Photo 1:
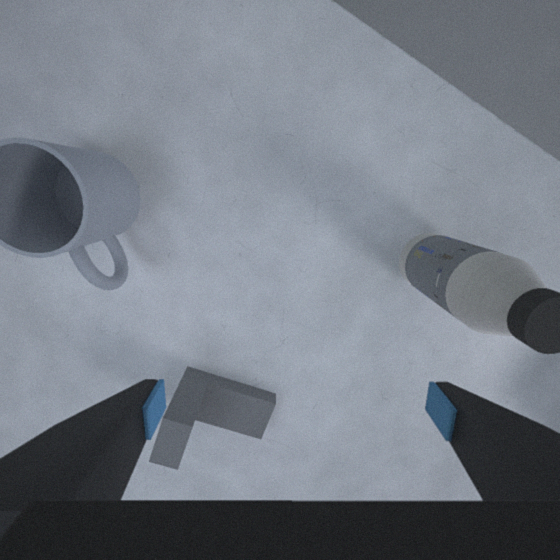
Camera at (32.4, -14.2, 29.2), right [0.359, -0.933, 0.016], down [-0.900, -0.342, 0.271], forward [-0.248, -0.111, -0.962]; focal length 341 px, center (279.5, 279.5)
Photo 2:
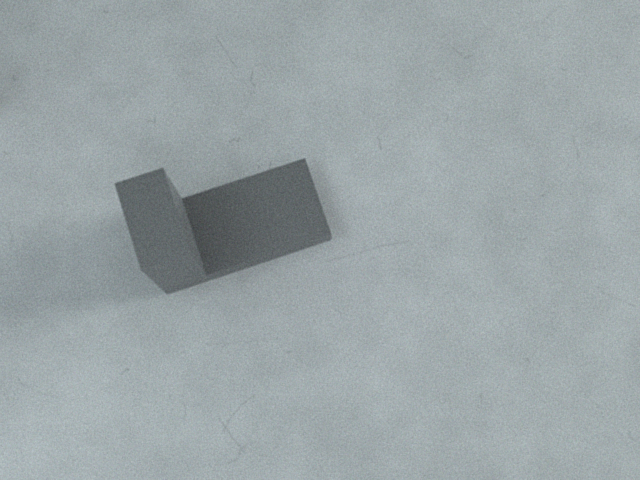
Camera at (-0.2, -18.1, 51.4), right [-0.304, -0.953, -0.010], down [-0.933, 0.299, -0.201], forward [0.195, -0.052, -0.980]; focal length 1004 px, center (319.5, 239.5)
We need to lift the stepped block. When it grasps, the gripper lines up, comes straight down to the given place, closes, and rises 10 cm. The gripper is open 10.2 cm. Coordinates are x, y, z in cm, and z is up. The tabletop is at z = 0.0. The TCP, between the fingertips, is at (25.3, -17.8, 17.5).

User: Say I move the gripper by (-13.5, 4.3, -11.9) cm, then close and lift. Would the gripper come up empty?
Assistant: No

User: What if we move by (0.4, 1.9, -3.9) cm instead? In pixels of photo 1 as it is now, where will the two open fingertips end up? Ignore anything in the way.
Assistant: (155, 328) and (363, 331)

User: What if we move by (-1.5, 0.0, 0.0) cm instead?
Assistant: (155, 424) and (408, 425)

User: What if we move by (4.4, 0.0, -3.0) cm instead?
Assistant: (214, 271) and (443, 274)

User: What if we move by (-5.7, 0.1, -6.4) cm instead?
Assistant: (170, 406) and (336, 407)

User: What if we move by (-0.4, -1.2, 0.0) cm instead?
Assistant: (191, 410) and (447, 412)

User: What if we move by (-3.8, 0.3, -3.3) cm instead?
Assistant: (158, 414) and (358, 416)

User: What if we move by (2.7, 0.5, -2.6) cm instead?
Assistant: (190, 305) and (420, 307)
